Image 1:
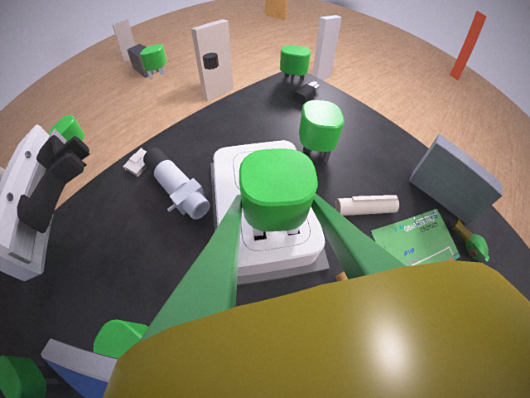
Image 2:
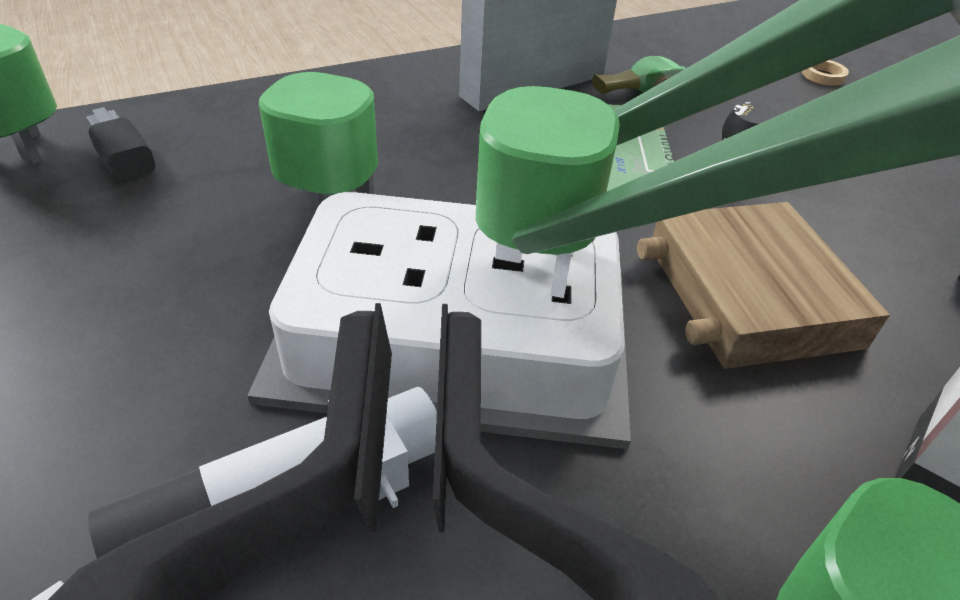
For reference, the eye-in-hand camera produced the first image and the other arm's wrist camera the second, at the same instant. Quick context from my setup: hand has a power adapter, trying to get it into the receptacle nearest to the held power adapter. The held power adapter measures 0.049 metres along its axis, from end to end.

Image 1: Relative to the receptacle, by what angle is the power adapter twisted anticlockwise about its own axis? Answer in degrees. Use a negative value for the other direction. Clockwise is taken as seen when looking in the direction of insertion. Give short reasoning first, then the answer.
Across its bottom, its midline runs from [252, 220] to [295, 217]
Matched to the receptacle, that would run from [252, 222] to [295, 215]
So it's rolled about 6° clockwise
=> -6
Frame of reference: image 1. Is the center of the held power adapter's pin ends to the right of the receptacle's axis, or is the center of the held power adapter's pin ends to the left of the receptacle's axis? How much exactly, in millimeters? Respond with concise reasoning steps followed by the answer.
Bottom at [274, 219], receptacle at [274, 220]
Gap along the axis ≈ 1.8 mm
Pushed straight in, it lands at [274, 220]
Its miss has a component of 0.0 px to the right
Scale that way ≈ 1.51 px/mm
Offset = 0.0 / 1.51 = 0.0 mm
=> 0.0 mm
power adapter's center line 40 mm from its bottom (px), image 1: [277, 183]
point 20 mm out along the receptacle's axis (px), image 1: [275, 205]
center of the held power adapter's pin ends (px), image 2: [532, 262]
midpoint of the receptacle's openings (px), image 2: [532, 266]
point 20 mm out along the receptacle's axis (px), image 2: [539, 214]
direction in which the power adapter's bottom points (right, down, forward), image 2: [-0.05, 0.72, 0.69]
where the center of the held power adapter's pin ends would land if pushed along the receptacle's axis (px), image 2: [532, 266]
